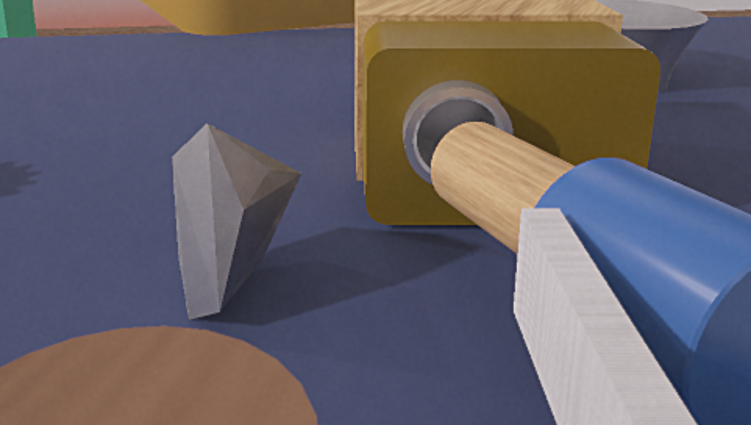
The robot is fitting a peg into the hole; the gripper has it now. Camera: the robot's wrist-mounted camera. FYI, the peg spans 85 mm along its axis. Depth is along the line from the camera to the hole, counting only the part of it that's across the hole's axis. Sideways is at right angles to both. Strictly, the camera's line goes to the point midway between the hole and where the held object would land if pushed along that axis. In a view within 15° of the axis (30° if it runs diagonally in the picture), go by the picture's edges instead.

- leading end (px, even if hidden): (466,161)
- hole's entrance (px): (458,140)
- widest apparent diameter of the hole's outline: 84 px
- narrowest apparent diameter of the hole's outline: 78 px
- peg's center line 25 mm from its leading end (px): (525,198)
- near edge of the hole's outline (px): (443,103)
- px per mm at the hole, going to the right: 4.0
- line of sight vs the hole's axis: 22°
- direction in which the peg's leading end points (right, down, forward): [-0.35, -0.24, 0.91]
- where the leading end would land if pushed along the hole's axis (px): (459,145)
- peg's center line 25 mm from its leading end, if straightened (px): (484,207)

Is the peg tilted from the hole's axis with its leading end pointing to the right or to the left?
left

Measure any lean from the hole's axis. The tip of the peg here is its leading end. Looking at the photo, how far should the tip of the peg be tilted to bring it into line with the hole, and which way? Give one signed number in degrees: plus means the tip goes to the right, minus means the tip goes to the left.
20°

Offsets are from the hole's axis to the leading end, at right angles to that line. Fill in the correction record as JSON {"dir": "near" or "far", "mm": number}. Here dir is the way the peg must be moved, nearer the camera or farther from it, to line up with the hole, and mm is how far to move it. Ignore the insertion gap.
{"dir": "near", "mm": 1}

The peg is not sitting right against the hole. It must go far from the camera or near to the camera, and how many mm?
Near to the camera, by 1 mm.
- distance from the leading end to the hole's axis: 1 mm
